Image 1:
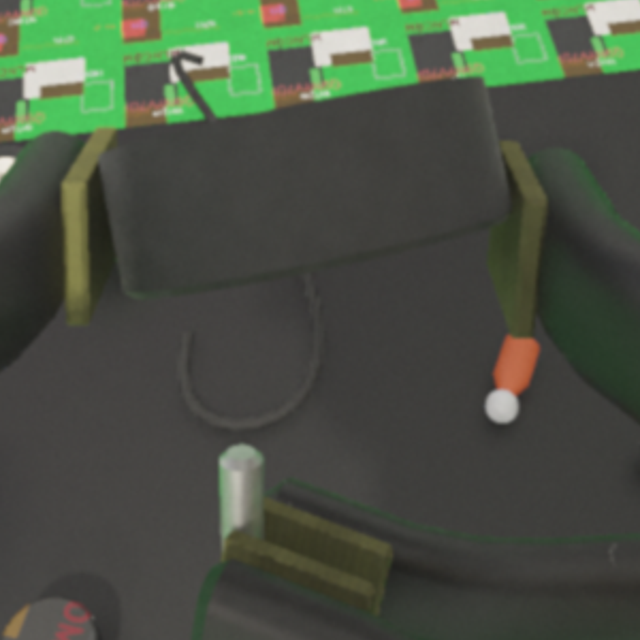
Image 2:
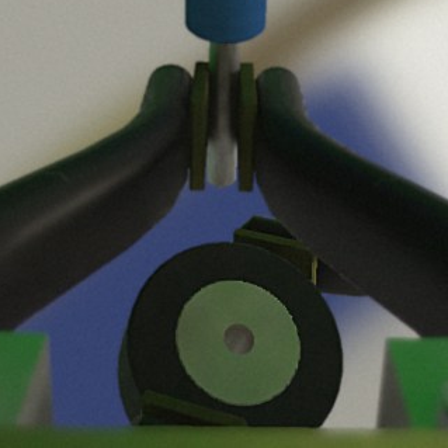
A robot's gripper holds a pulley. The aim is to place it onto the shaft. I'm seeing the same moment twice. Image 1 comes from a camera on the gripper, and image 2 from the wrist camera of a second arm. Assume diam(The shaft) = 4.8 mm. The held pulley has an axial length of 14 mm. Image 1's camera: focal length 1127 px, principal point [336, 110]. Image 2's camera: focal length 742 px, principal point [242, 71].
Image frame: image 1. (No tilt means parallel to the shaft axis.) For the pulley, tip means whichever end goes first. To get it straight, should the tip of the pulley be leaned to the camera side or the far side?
Lean it 17.9° to the far side.
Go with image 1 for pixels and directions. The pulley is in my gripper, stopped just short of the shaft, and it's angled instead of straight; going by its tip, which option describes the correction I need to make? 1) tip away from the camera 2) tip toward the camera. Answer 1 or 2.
1
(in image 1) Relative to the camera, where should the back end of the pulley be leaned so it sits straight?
Toward the camera
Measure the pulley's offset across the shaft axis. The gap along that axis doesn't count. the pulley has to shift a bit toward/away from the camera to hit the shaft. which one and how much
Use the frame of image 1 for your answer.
away, 8 mm
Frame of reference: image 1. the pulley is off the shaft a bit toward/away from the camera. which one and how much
toward, 8 mm
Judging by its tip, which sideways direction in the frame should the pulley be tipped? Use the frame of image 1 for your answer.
Left
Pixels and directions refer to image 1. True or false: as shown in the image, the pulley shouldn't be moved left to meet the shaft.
False
